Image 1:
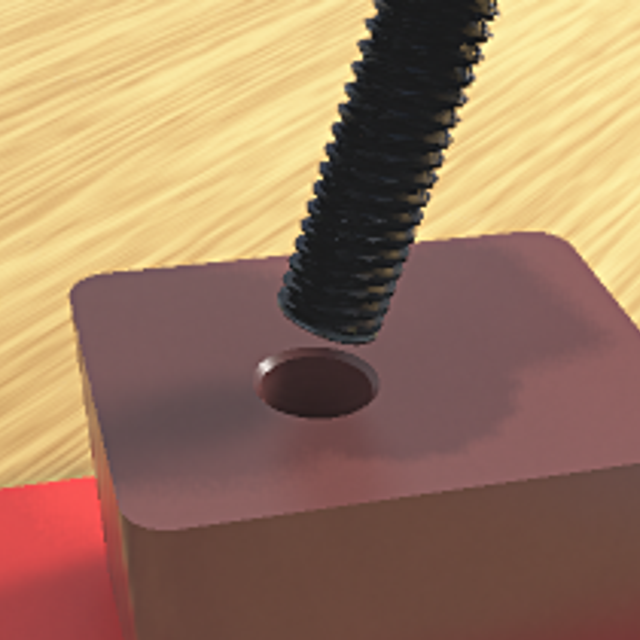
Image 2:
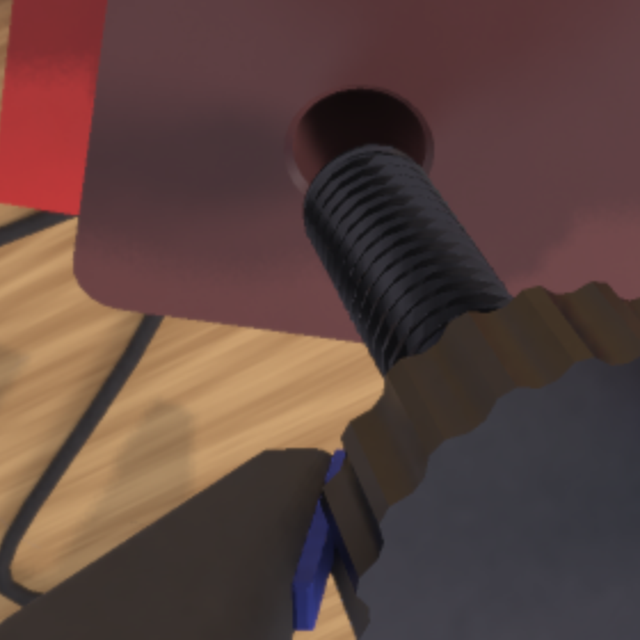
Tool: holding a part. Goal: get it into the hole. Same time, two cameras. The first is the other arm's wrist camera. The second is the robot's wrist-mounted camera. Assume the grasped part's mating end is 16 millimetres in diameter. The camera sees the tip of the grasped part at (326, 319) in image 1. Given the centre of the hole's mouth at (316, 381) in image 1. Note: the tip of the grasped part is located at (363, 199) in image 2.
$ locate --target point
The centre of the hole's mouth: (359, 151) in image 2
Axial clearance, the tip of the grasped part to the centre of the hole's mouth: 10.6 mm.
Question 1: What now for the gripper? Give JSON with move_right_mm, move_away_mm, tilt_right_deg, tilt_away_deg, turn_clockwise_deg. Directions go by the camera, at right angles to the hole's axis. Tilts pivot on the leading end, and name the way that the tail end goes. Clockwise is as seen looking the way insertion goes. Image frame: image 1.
{"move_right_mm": -1.3, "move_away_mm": 0.4, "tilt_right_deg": -17, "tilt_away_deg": -9, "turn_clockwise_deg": 0}
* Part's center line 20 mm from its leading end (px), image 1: (375, 180)
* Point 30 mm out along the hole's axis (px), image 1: (321, 183)
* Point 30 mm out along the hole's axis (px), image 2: (347, 283)
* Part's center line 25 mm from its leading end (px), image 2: (433, 312)
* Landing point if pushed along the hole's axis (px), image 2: (367, 157)
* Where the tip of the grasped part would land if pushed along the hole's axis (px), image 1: (324, 383)

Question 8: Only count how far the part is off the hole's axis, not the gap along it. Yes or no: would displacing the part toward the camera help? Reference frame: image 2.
Yes

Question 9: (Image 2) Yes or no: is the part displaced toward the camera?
No
